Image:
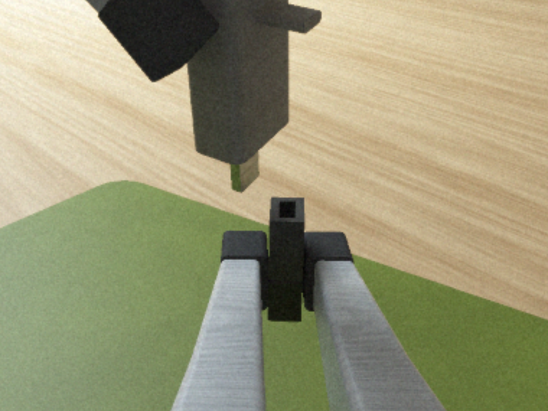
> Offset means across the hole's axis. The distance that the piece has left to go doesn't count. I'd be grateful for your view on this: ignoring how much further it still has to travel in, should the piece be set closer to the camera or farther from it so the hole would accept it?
closer
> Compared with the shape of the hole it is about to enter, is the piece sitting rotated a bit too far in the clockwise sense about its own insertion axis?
Yes
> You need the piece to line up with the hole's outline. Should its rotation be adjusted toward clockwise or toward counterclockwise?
It should be adjusted toward counterclockwise.
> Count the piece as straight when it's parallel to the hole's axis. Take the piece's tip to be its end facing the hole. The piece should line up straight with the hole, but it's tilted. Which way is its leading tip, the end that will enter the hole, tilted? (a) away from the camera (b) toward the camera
a
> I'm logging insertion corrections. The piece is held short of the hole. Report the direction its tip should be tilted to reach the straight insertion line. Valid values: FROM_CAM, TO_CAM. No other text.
TO_CAM
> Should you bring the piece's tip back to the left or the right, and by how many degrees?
The left, 2°
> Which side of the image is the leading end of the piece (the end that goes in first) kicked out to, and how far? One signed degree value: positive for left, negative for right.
-2°
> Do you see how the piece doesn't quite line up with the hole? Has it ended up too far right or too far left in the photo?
It's ended up too far left.
